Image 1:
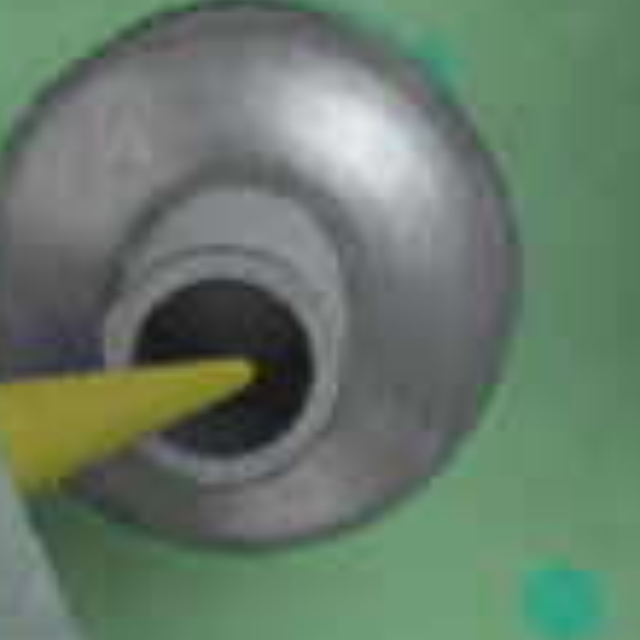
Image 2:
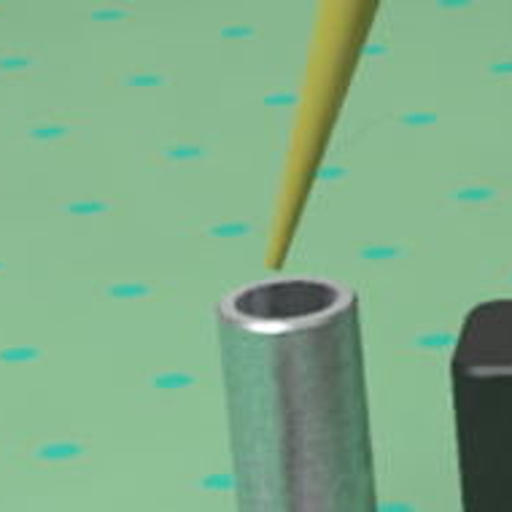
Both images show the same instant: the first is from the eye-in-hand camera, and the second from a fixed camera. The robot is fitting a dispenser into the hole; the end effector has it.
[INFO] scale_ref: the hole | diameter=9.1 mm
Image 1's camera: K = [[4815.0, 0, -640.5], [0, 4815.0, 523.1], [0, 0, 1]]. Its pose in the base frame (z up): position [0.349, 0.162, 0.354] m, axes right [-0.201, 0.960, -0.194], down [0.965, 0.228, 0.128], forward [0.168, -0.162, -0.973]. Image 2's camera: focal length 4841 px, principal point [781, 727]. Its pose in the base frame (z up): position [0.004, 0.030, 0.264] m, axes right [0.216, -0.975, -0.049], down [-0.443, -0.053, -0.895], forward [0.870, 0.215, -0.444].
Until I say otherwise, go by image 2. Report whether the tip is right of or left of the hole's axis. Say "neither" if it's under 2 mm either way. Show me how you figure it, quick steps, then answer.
Tip at [273, 267], hole at [286, 299]
Gap along the axis ≈ 3.1 mm
Pushed straight in, it lands at [276, 300]
Its miss has a component of 9.9 px left
Scale that way ≈ 11.69 px/mm
Offset = 9.9 / 11.69 = 0.8 mm
So: neither
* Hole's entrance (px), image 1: [221, 368]
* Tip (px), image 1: [237, 373]
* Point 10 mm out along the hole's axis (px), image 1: [216, 388]
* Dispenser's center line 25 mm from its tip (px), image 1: [28, 435]
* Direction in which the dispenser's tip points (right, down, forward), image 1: [0.52, -0.14, 0.84]
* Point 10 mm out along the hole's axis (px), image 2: [275, 190]
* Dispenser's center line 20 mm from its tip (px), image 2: [335, 52]
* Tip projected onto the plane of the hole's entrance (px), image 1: [238, 367]
